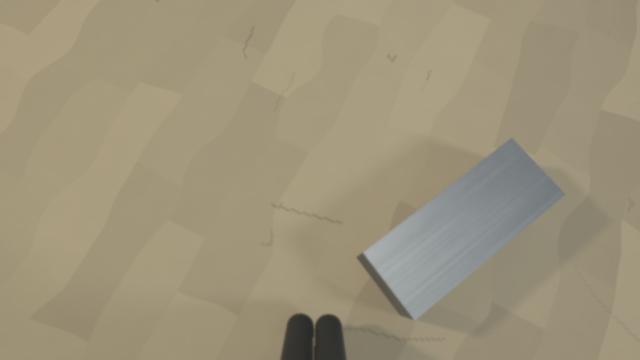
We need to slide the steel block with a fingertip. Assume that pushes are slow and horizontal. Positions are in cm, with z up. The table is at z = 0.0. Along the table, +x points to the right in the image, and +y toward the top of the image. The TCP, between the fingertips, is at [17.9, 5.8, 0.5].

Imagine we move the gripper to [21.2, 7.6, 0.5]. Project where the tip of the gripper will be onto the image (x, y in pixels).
[428, 285]

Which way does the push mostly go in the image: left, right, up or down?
right

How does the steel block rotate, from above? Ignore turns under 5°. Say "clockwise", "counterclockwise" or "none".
counterclockwise

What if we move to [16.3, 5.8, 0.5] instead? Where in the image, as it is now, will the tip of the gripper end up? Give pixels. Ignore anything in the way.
[258, 353]

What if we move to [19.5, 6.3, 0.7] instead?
[373, 333]
